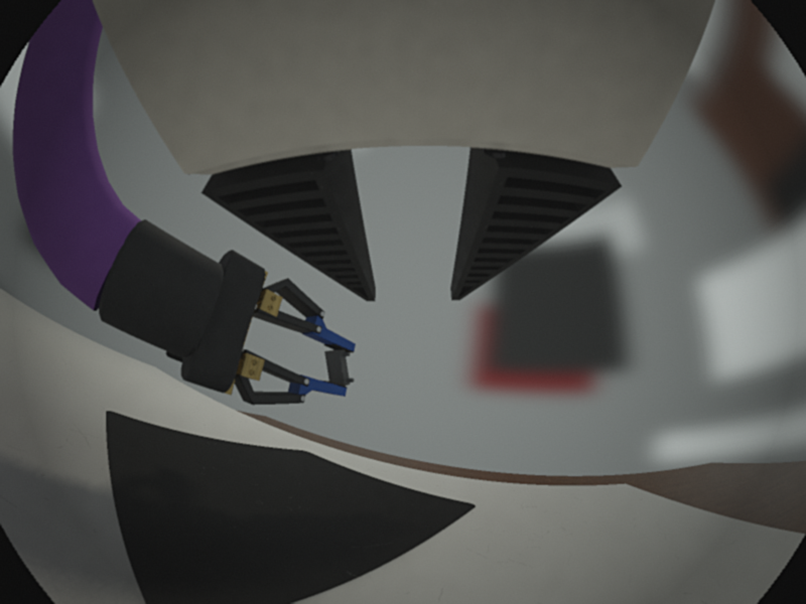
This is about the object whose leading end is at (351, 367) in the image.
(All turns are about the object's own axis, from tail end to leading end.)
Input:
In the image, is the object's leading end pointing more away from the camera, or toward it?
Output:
Toward
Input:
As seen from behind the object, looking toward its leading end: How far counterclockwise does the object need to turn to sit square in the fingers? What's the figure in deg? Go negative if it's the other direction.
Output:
25
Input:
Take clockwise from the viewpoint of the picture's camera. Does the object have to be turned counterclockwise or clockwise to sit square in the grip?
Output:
Clockwise
